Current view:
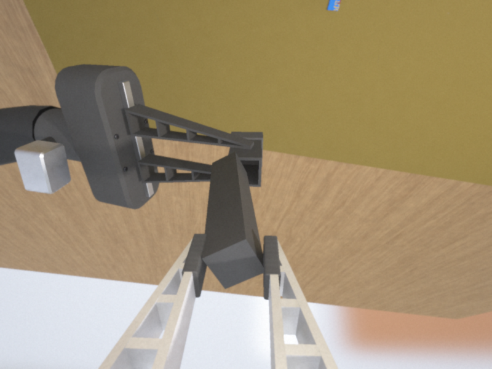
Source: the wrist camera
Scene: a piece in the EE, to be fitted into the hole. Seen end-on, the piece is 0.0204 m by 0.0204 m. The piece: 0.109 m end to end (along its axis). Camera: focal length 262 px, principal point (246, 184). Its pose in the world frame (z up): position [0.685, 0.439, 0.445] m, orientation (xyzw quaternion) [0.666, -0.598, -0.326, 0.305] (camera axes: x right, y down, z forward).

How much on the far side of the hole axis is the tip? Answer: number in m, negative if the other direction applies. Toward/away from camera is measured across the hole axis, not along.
-0.007
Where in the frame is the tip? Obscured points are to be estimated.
(229, 167)
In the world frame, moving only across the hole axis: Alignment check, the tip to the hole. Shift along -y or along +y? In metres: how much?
0.012 m -y
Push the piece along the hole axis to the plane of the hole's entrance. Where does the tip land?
(230, 163)
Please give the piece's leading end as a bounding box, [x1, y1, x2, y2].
[212, 151, 246, 183]
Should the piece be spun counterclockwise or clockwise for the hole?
Clockwise
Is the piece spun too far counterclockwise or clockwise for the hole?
Counterclockwise
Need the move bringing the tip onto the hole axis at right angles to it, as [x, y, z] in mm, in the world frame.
[-6.6, -12.5, 2.6]
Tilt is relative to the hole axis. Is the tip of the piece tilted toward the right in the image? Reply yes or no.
no
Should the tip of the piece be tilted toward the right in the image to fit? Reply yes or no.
yes
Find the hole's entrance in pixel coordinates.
(244, 172)
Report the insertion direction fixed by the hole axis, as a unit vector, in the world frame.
[-0.36, 0.00, -0.93]
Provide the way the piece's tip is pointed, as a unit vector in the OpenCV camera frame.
[-0.08, -0.44, 0.90]
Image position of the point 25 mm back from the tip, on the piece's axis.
(230, 181)
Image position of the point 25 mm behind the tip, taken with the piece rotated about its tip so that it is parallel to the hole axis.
(226, 184)
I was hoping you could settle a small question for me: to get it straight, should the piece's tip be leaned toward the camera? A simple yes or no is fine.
Yes
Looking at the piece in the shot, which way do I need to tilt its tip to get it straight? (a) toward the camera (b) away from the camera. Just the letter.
a
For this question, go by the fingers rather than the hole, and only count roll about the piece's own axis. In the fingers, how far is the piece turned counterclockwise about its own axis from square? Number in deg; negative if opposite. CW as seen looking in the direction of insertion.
26.3
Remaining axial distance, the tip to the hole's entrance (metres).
0.007 m
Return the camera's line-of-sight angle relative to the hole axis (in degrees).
29.4
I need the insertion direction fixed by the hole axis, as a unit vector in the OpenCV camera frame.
[0.04, -0.53, 0.85]
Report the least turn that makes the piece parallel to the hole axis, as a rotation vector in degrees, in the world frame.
[-6, -6, 2]
